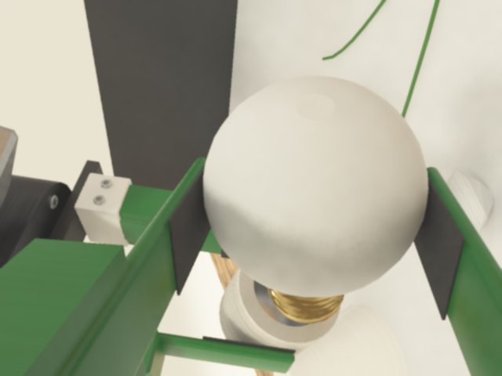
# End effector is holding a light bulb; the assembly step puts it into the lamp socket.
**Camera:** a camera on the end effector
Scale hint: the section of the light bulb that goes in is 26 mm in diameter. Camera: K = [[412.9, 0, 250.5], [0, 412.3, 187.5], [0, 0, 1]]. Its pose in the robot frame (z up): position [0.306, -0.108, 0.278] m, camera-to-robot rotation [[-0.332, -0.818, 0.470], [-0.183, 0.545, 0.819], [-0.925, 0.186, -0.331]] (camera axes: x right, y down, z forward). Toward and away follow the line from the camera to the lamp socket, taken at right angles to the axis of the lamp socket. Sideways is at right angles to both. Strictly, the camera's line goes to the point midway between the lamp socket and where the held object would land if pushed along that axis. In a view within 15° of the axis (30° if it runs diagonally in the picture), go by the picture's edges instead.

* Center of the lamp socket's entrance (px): [290, 287]
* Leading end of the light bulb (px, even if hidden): [306, 286]
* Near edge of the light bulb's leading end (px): [283, 313]
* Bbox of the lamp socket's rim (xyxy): [253, 252, 326, 326]
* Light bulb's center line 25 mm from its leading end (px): [307, 251]
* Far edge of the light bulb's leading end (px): [326, 261]
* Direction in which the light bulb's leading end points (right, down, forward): [0.09, 0.59, 0.80]
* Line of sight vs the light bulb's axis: 23°
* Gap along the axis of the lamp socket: 6 mm
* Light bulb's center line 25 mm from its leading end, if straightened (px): [338, 254]
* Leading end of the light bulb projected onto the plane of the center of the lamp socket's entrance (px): [299, 293]
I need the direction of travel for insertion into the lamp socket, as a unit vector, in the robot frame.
[0.00, 1.00, 0.09]
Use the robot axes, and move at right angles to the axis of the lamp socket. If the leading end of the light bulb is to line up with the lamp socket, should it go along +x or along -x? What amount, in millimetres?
3 mm +x
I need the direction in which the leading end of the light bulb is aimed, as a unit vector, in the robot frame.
[-0.14, 0.96, -0.23]
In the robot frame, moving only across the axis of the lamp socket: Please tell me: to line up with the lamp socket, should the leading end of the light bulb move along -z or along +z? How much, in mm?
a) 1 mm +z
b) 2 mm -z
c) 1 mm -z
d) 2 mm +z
d
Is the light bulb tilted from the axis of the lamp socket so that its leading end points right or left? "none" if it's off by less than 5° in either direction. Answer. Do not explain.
Right
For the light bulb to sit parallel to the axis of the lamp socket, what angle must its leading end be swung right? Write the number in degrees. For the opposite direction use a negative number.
-16
